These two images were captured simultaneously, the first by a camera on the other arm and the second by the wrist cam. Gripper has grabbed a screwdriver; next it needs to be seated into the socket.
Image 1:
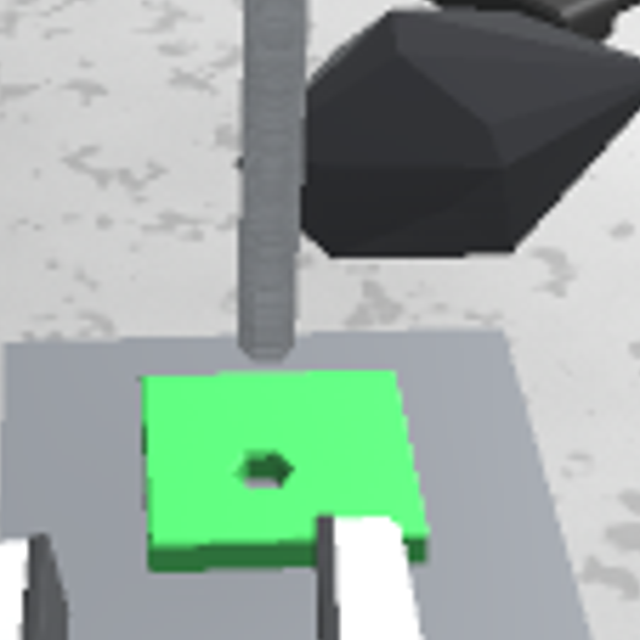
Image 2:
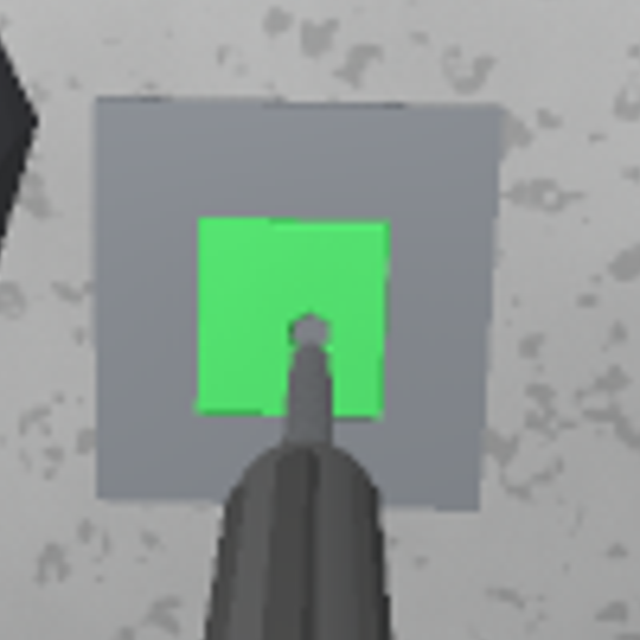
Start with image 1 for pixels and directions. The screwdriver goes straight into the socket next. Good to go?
Yes. It's lined up and straight, so push it straight in.
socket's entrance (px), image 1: (262, 469)
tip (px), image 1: (265, 348)
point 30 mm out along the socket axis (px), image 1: (268, 259)
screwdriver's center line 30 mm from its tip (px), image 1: (272, 117)
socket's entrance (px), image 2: (310, 335)
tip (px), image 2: (310, 361)
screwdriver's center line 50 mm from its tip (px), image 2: (307, 450)
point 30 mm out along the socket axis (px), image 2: (309, 380)
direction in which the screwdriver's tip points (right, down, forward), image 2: [0.02, -0.34, 0.94]
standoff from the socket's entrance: 17.8 mm
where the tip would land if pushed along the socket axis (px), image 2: (310, 335)
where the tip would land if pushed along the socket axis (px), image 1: (262, 469)
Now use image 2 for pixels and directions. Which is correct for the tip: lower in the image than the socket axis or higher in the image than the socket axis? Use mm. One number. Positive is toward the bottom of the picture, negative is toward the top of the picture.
0.0
